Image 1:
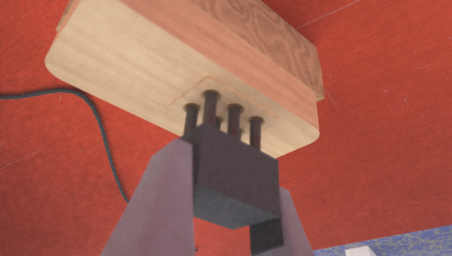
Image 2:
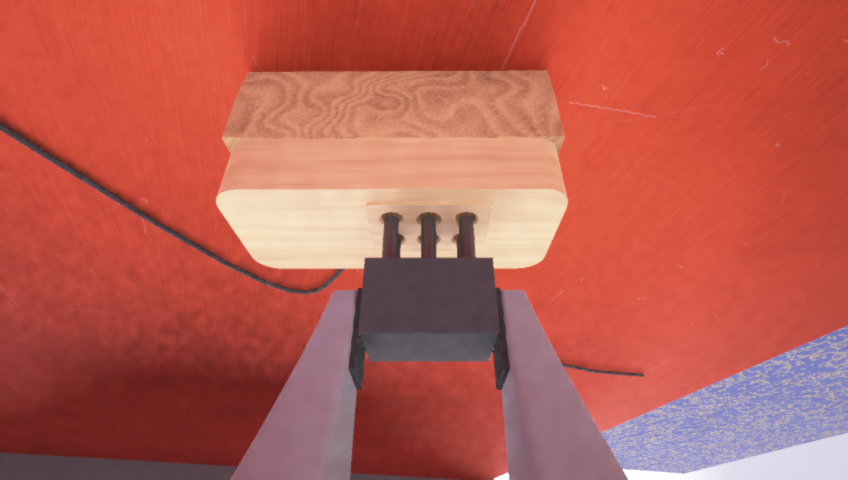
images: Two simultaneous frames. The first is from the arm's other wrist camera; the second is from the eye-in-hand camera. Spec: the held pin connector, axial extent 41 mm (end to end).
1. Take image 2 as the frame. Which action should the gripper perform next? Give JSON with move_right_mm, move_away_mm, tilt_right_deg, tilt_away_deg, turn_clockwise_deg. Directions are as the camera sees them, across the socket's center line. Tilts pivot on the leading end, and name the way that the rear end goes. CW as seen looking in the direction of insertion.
{"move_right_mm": 0.0, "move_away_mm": 0.1, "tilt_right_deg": 0, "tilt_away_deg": 0, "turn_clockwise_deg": 0}
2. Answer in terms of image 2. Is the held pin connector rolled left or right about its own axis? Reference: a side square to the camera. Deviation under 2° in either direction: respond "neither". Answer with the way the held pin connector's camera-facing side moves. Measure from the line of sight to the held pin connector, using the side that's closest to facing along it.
neither
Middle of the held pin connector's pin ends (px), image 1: (224, 115)
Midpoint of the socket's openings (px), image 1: (224, 115)
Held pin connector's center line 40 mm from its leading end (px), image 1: (217, 209)
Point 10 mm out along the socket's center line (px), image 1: (223, 135)
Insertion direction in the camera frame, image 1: [0.07, -0.83, 0.55]
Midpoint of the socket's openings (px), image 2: (428, 229)
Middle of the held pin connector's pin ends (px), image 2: (428, 230)
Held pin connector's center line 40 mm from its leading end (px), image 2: (429, 346)
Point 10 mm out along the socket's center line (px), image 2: (428, 255)
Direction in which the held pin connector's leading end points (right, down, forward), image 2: [0.00, -0.84, 0.53]
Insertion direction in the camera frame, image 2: [0.00, -0.84, 0.54]
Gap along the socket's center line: 0.2 mm
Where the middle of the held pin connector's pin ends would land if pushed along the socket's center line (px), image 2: (428, 229)
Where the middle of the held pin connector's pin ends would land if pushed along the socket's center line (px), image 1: (224, 115)
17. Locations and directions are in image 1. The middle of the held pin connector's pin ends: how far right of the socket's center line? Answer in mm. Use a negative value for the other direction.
0.0
